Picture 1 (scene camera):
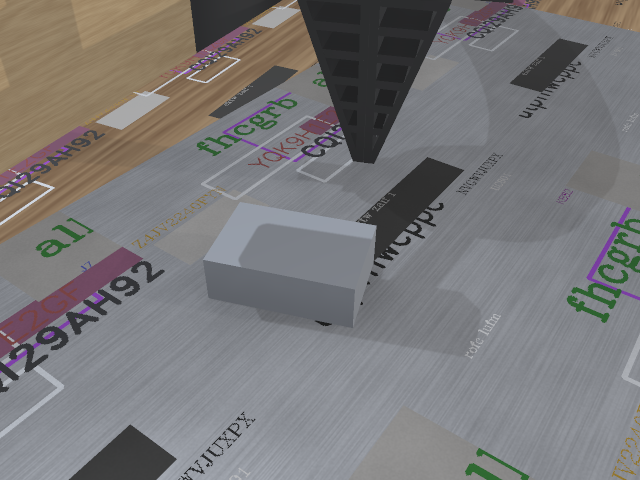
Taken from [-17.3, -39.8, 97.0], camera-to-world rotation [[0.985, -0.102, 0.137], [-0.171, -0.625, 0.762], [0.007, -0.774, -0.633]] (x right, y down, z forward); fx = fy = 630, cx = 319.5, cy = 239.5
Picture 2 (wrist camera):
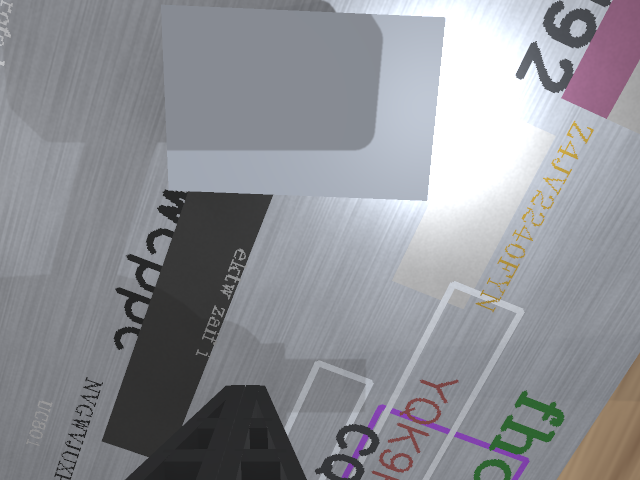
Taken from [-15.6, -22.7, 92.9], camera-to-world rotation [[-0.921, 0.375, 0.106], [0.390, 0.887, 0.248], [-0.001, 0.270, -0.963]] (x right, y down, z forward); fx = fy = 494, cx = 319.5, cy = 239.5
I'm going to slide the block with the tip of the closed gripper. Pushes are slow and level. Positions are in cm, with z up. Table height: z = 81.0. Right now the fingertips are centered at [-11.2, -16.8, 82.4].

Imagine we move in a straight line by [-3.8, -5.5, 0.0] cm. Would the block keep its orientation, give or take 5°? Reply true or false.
true

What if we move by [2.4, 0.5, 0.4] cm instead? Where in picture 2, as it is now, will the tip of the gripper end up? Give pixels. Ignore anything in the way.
[162, 464]
